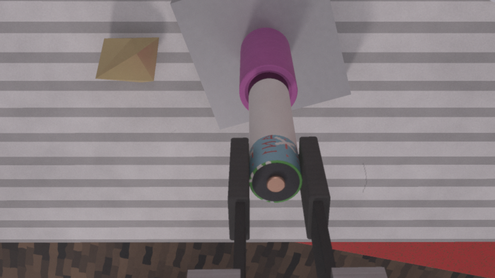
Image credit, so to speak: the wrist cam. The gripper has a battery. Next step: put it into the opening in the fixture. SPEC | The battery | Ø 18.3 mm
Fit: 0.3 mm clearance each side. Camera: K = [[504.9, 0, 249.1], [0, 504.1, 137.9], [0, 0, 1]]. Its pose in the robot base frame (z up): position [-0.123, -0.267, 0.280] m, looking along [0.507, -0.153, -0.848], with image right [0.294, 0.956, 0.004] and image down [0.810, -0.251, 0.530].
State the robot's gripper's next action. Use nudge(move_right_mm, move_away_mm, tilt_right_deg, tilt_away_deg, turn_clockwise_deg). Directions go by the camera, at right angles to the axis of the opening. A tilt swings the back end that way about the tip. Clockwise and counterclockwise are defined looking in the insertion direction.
nudge(-0.1, 0.0, 0, 0, 0)
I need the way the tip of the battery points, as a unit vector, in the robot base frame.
[0.00, 0.00, -1.00]
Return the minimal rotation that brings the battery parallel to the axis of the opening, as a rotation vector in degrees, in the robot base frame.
[0, 0, 0]
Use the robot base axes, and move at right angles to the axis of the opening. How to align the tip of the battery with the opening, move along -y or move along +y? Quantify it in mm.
0 mm
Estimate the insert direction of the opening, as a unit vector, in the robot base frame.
[0.00, 0.00, -1.00]
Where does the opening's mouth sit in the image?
(268, 92)
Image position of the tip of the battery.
(269, 96)
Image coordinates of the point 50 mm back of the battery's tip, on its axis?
(273, 158)
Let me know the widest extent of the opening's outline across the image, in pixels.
41 px
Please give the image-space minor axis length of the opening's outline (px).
36 px
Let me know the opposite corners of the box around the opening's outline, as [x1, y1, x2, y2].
[248, 73, 288, 110]
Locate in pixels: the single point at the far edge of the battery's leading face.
(270, 114)
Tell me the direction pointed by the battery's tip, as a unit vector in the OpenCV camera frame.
[0.00, -0.53, 0.85]
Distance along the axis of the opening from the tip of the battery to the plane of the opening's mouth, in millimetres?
4 mm
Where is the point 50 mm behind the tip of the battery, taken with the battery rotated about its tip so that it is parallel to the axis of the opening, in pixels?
(273, 158)
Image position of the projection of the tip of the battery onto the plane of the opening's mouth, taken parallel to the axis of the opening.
(268, 92)
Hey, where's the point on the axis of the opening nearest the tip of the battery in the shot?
(268, 96)
